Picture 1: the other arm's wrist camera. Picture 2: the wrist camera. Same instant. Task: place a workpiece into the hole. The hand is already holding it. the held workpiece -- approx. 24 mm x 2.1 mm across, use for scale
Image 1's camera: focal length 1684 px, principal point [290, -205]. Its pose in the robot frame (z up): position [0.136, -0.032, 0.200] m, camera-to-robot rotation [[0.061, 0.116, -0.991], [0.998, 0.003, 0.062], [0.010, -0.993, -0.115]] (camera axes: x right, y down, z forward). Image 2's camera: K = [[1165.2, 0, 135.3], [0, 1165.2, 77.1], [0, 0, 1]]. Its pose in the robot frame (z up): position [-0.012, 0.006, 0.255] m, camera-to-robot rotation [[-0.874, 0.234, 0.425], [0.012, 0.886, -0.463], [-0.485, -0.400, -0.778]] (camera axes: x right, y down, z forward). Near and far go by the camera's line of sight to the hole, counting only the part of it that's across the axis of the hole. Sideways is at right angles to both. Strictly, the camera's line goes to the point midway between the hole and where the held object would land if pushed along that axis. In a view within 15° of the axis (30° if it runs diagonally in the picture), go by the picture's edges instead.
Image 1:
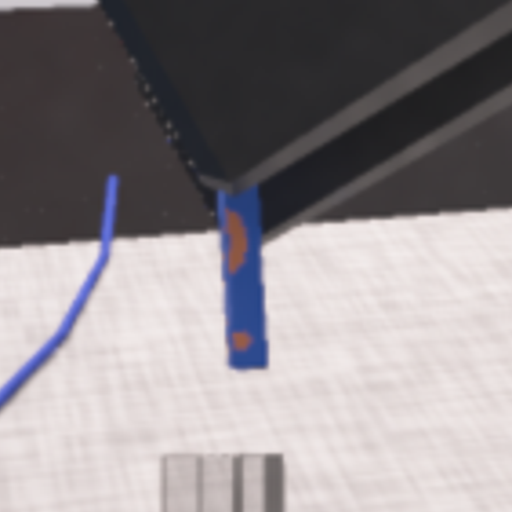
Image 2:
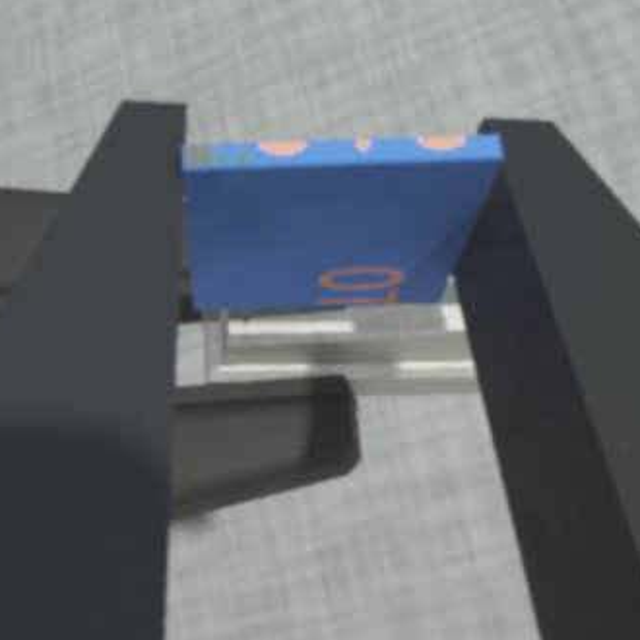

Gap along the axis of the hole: 0.54 cm
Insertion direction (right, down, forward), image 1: [0.02, 0.93, -0.37]
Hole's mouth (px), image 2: [369, 295]
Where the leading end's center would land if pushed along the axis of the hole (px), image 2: [308, 313]
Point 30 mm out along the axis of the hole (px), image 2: [428, 185]

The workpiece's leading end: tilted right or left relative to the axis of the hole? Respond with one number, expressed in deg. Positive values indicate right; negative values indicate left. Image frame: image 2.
4

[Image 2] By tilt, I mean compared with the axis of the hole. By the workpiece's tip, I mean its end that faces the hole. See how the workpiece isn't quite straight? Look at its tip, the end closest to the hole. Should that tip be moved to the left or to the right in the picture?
Left

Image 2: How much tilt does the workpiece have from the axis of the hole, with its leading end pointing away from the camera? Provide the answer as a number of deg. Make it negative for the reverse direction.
-1

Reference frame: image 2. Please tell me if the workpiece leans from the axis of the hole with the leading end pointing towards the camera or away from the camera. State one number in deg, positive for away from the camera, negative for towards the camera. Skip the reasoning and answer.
-1
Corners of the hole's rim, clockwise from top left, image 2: [250, 285], [485, 281], [488, 305], [252, 309]

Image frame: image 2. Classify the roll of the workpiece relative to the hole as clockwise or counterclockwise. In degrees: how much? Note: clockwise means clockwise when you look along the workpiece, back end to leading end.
0 degrees

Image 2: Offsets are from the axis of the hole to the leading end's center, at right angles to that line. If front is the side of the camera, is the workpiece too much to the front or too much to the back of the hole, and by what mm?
Too much to the front, 4.7 mm.

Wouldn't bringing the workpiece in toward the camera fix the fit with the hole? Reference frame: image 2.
No
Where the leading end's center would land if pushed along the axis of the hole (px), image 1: [247, 454]
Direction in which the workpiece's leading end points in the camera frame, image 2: [0.07, 0.51, 0.86]

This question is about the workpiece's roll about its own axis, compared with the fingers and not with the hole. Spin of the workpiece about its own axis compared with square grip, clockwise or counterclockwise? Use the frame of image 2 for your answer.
Counterclockwise
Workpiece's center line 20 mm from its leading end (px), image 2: [329, 215]
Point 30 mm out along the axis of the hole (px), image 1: [216, 32]
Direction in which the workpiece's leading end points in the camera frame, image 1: [0.07, 0.95, -0.31]
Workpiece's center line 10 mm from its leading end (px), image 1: [237, 216]
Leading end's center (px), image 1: [246, 368]
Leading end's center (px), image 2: [314, 297]
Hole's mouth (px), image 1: [218, 455]
